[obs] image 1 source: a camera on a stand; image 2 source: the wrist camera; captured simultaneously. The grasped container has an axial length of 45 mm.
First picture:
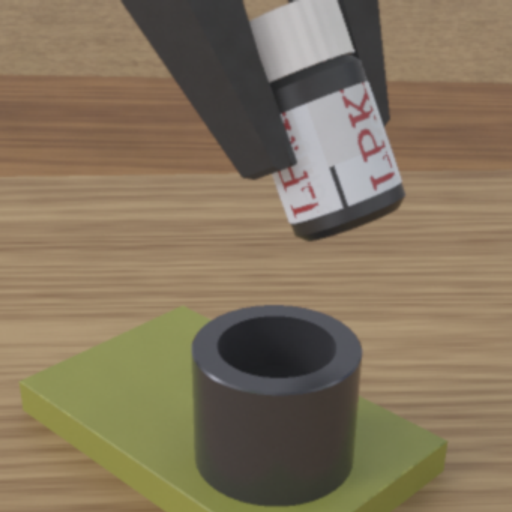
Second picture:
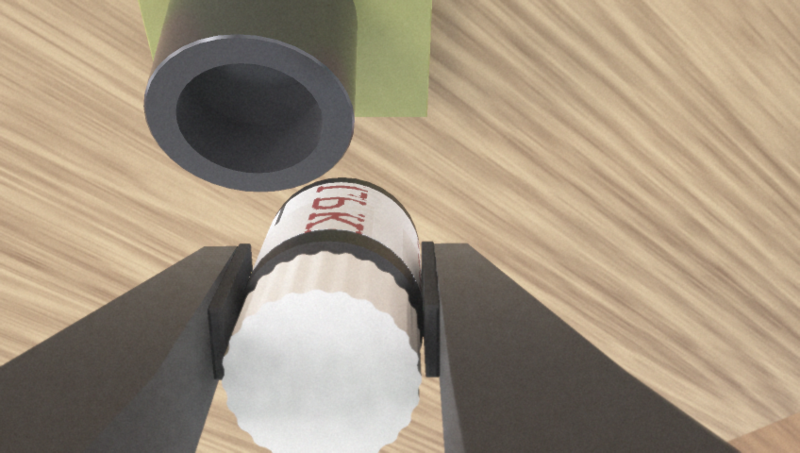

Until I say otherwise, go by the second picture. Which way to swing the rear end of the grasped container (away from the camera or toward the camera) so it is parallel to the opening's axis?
Away

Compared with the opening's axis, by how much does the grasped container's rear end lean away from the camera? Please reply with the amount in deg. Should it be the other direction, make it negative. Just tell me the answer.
-29

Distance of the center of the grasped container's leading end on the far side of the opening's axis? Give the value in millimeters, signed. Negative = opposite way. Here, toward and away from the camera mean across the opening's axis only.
+3

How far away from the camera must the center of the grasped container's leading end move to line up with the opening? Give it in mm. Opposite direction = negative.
-3

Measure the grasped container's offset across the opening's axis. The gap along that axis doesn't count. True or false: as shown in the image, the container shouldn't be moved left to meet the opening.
False
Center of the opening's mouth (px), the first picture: (276, 345)
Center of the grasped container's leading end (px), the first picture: (352, 223)
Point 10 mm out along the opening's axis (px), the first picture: (277, 305)
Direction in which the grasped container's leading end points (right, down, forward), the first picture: [0.35, 0.92, 0.19]
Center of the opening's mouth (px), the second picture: (250, 121)
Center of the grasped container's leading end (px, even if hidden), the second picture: (344, 245)
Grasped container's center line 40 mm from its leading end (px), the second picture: (324, 361)
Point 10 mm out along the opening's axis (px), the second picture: (244, 160)
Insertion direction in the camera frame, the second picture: [-0.01, -0.75, 0.66]
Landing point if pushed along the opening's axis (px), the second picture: (348, 142)
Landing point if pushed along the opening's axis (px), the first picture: (345, 325)
